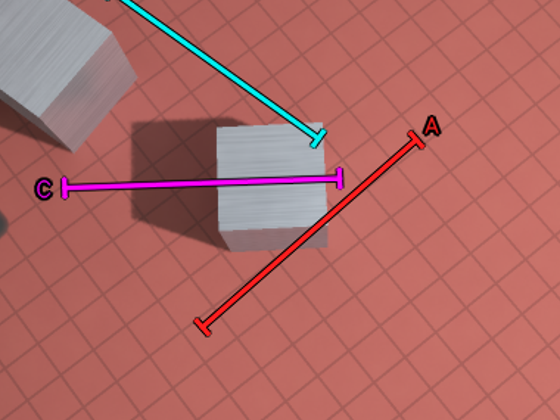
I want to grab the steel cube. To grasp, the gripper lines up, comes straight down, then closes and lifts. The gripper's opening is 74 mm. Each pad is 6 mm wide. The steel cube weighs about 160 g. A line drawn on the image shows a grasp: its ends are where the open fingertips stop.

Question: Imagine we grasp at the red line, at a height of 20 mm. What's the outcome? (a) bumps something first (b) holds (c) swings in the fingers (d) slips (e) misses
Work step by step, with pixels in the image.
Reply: Open fingertips: [202, 327] and [416, 139]
Way in: clear.
The fingers overlap it by 7 mm from their tips.
They meet a corner or a slope.
That's too steep for friction to hold.
Answer: d
